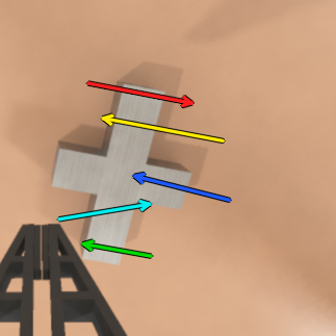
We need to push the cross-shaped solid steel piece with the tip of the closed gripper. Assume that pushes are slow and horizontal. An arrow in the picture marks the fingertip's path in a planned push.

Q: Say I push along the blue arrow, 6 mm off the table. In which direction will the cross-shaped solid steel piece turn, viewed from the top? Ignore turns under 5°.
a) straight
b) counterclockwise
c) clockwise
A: a
